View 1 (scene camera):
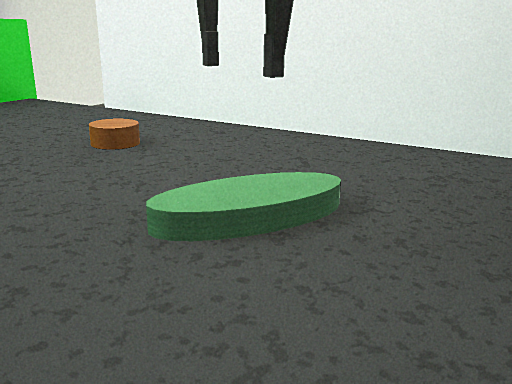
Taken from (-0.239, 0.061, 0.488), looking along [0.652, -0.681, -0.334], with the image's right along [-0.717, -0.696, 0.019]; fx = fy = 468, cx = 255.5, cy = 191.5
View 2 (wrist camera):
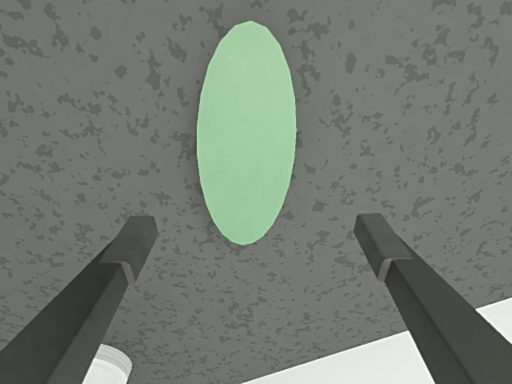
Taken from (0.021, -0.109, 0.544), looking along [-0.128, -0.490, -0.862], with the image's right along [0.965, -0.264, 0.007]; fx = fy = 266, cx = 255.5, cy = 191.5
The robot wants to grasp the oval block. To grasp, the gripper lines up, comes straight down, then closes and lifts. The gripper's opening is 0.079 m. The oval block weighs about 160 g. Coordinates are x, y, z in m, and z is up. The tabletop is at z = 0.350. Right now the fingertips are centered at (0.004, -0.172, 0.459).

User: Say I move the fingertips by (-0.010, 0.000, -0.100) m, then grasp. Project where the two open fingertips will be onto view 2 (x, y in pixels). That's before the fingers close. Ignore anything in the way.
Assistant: (187, 144) and (295, 143)

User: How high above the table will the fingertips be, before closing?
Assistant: 0.009 m

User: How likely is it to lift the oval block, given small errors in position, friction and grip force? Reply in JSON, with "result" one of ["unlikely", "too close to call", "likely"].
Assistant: {"result": "likely"}

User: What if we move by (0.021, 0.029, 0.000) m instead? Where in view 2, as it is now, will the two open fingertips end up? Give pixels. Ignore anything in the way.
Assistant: (176, 145) and (410, 142)

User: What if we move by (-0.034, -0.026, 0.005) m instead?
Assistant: (109, 293) and (286, 291)

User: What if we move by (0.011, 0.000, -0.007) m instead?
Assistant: (187, 209) and (376, 207)

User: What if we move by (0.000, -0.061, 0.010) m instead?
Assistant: (207, 335) and (371, 333)
